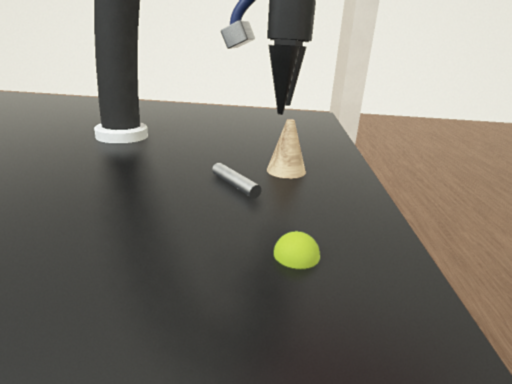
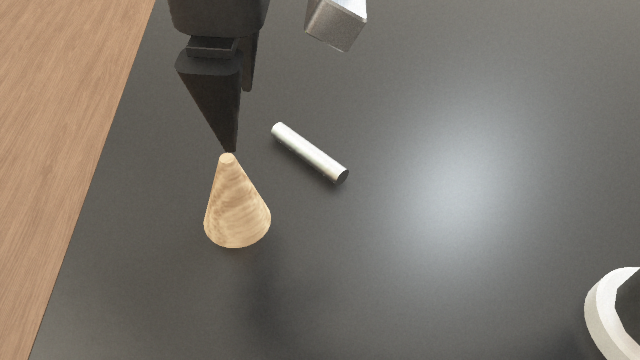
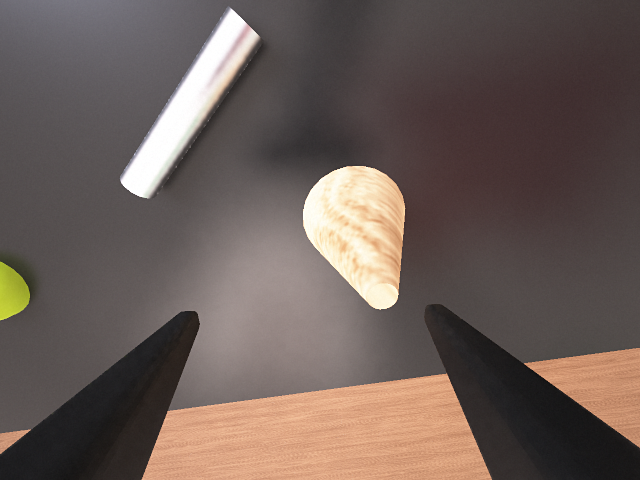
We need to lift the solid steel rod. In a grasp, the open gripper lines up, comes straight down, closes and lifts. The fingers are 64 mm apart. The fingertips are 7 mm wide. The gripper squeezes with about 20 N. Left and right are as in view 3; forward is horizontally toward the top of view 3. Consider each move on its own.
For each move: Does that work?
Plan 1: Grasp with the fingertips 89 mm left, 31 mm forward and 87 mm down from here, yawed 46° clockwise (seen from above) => Yes.
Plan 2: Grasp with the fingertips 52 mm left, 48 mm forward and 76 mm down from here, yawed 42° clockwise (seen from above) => No.
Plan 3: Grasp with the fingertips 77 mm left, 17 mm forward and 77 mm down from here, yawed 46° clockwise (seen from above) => No.
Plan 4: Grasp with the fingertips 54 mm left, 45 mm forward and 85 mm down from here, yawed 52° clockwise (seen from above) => Yes.
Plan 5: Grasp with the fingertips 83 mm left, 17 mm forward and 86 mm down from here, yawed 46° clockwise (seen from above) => Yes.
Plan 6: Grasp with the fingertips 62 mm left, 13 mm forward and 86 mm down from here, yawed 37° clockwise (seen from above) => Yes.
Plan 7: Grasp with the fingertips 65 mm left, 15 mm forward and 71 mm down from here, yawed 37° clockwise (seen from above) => No.
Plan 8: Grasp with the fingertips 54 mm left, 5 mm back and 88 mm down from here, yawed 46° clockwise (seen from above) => No.
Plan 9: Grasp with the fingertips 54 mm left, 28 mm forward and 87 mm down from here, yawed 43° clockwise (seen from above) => Yes.
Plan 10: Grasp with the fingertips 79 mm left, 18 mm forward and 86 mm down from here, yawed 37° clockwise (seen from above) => Yes.
